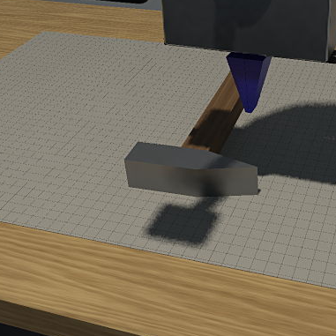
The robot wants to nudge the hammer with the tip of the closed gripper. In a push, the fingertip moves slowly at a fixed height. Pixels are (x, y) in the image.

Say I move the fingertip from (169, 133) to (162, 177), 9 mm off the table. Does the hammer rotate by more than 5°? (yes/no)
yes

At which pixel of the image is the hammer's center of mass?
(185, 165)

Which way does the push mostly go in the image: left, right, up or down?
down
